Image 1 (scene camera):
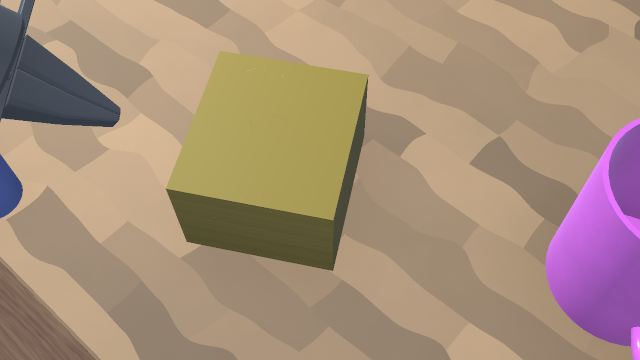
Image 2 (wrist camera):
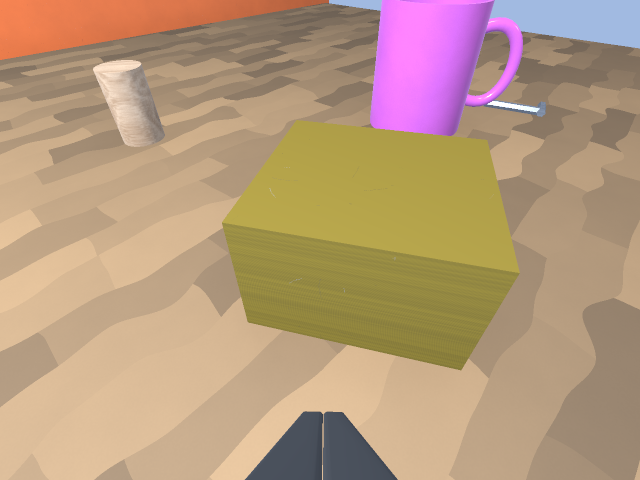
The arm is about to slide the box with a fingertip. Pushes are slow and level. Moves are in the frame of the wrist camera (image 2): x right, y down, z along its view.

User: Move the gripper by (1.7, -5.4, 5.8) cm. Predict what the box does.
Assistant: It slides along with almost no turn.

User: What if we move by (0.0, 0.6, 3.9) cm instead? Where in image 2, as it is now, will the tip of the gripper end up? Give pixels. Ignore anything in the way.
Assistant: (321, 383)

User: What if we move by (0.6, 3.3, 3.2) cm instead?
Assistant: (338, 466)

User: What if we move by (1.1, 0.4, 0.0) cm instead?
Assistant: (365, 437)

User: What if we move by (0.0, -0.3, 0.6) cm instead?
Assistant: (322, 401)

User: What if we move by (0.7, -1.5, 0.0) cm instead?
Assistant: (348, 367)

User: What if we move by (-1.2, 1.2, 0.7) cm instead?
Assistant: (282, 450)
